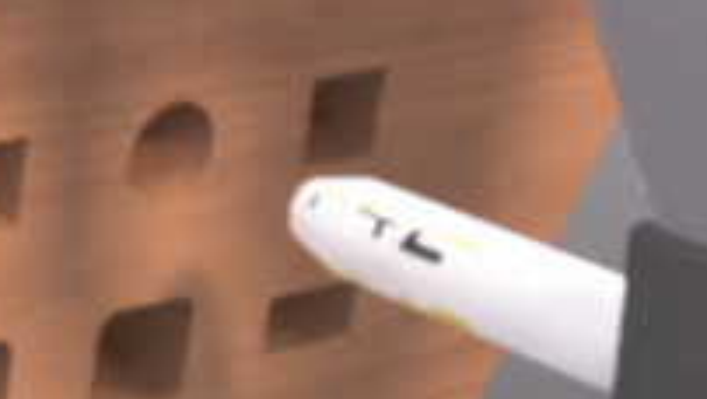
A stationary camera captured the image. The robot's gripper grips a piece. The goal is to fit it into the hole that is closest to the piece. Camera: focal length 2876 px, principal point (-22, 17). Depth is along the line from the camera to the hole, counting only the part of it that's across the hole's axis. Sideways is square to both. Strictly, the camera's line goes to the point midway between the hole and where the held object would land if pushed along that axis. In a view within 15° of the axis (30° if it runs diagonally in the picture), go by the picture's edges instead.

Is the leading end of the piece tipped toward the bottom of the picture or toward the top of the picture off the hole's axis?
down
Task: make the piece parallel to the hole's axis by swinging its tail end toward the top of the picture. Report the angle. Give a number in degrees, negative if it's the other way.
-7
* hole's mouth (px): (171, 152)
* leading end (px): (313, 210)
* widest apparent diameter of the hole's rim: 109 px
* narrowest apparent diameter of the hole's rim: 74 px
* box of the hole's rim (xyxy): [128, 101, 213, 202]
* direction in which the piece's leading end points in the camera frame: [-0.61, -0.24, 0.75]
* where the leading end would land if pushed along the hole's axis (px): (178, 129)
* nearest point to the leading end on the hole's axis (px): (305, 234)
